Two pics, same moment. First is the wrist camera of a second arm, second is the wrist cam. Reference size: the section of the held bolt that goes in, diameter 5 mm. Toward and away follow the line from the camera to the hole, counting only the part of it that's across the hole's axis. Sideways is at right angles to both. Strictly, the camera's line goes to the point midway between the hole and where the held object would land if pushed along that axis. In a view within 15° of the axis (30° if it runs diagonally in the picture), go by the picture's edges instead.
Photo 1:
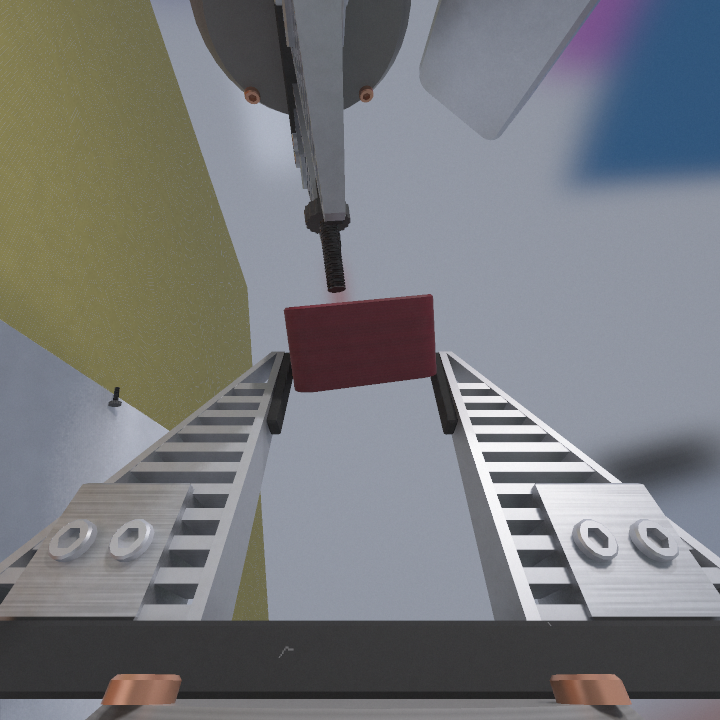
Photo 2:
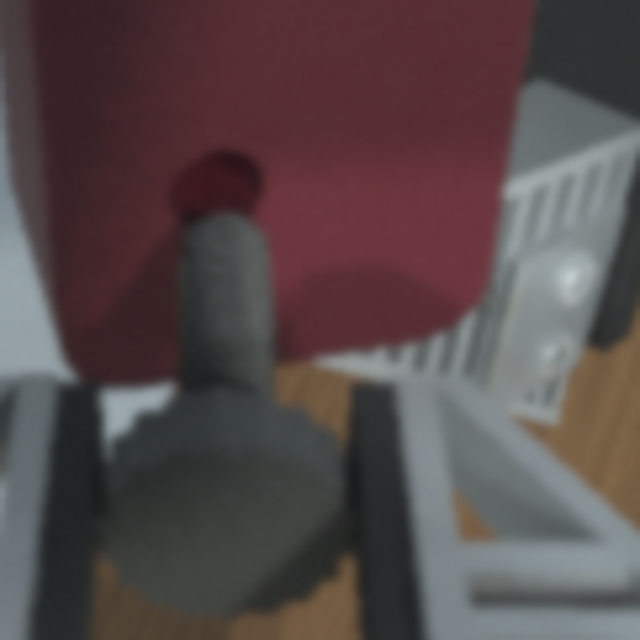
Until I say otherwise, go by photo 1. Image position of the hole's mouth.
[344, 302]

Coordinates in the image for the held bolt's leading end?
[336, 290]

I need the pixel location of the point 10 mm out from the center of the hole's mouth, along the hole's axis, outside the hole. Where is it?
[340, 262]

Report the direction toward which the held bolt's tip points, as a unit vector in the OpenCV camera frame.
[0.13, 0.99, -0.07]

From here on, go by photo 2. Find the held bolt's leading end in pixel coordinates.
[225, 249]

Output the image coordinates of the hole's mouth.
[217, 192]

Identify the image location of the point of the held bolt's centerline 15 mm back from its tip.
[225, 434]

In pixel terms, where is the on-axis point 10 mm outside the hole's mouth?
[266, 299]

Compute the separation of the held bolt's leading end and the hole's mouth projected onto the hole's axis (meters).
0.0033 m

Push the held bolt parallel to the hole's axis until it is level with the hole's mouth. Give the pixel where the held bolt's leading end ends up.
[211, 216]

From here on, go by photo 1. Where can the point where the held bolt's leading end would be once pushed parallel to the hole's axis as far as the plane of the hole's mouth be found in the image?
[338, 302]

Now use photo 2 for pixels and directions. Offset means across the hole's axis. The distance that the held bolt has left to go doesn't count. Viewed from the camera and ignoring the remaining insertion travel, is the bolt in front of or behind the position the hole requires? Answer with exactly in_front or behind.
behind

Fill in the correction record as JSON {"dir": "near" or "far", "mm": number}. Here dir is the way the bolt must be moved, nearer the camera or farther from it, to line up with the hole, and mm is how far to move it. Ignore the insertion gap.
{"dir": "near", "mm": 1.4}

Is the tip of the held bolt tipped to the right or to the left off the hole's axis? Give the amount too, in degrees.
Right, 14 deg

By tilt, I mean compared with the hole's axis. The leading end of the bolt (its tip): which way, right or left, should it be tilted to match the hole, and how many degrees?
Left, 14°

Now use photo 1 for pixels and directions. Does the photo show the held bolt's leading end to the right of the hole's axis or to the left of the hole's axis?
Left

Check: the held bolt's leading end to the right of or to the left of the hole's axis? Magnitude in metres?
Left, 0.0016 m
